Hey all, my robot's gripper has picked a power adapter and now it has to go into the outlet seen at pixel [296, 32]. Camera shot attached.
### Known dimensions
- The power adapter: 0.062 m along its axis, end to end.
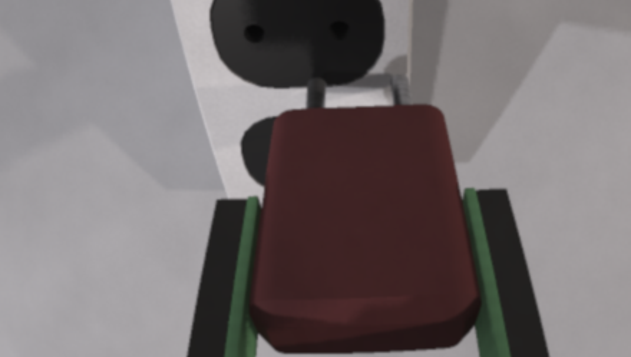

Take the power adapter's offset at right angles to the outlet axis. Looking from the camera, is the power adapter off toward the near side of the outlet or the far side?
Far side
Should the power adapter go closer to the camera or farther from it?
Closer
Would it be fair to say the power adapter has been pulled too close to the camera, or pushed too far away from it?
pushed
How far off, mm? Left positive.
-15.0 mm
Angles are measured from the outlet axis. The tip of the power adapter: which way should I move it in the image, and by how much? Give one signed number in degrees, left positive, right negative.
-2°
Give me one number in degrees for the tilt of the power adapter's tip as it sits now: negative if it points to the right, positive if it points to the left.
+2°
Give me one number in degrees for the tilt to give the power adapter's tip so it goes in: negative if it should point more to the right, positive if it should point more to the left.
-2°
